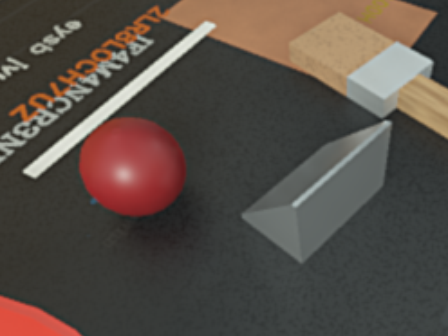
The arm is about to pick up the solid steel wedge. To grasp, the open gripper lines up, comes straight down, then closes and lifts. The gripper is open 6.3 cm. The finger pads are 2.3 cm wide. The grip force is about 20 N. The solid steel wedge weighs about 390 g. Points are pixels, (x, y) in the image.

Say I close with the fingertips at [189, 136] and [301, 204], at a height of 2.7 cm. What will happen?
A finger hits the solid steel wedge on the way in.
